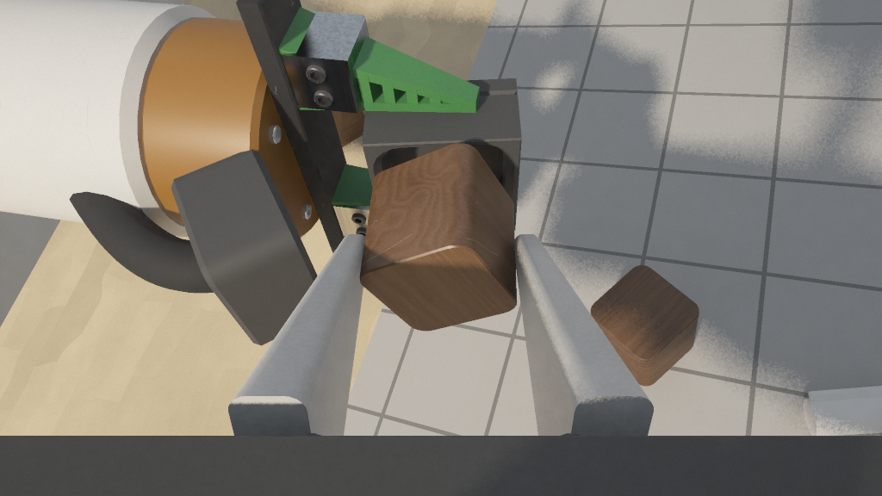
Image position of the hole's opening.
(445, 192)

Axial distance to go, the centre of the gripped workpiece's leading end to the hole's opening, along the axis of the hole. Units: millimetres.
5.7 mm

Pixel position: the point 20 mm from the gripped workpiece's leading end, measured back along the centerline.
(441, 254)

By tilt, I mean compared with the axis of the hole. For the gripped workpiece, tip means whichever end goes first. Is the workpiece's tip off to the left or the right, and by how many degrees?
The right, 2°

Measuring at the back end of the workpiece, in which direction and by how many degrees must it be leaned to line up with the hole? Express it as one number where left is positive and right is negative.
-2°

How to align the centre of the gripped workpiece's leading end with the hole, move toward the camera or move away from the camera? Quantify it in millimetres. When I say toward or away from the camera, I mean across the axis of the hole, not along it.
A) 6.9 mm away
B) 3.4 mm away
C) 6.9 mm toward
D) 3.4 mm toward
A

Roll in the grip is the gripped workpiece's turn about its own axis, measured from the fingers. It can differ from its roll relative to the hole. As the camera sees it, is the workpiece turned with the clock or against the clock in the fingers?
against

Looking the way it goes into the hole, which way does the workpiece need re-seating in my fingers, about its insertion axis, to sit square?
Clockwise

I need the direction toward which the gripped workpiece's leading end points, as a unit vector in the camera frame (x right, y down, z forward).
[0.05, -0.80, 0.60]

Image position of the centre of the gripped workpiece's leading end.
(444, 193)

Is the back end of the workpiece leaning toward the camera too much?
Yes

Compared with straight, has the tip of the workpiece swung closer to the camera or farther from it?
farther

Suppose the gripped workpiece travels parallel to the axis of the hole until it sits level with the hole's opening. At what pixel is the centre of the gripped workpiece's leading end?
(445, 176)

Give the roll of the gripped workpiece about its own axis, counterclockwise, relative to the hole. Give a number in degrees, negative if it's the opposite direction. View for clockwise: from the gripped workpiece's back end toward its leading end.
26

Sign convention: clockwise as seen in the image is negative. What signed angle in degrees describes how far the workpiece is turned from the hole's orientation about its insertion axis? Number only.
26

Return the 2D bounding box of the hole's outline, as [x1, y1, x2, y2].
[377, 148, 507, 228]

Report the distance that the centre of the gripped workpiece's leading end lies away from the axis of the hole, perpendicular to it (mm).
6.9 mm
